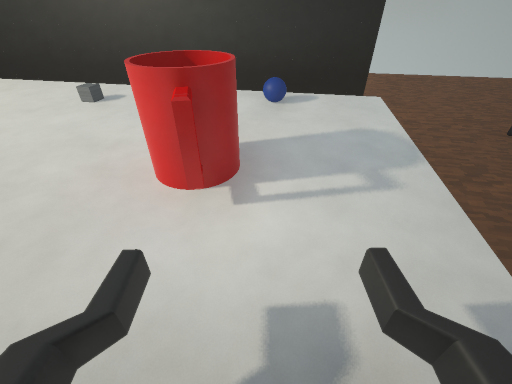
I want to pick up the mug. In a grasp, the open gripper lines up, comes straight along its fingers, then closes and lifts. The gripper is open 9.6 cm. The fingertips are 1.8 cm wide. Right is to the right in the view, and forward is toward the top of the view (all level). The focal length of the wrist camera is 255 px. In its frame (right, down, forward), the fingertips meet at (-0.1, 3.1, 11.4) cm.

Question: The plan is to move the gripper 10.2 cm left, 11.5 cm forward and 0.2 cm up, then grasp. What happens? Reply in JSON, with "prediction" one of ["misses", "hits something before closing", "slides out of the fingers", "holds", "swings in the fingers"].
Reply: {"prediction": "hits something before closing"}

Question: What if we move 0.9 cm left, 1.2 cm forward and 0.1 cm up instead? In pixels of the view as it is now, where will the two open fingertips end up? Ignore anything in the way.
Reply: (135, 240) and (334, 238)

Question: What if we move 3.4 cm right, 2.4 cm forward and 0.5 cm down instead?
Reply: (229, 232) and (408, 231)
